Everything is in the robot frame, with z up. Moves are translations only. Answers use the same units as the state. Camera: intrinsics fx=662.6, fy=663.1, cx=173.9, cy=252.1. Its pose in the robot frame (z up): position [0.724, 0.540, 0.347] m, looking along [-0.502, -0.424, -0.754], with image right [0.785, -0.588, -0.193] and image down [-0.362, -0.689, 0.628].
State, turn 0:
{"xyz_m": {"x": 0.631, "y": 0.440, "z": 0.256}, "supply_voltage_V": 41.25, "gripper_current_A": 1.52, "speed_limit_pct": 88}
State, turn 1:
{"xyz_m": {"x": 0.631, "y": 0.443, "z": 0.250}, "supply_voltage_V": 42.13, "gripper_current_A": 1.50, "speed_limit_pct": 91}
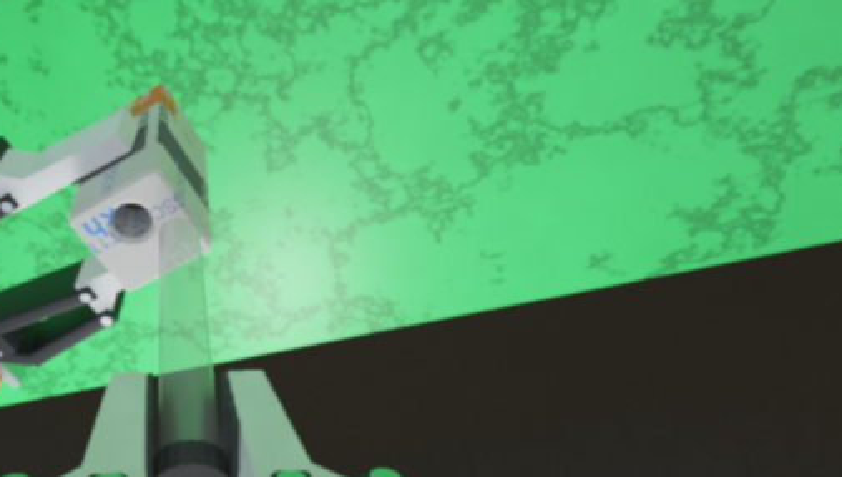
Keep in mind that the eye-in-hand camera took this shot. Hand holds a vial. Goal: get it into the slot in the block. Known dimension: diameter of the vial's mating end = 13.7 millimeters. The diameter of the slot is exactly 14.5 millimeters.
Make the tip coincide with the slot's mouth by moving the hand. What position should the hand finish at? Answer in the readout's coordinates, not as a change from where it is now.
{"x": 0.617, "y": 0.453, "z": 0.247}

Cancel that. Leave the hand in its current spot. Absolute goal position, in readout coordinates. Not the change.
{"x": 0.631, "y": 0.443, "z": 0.250}
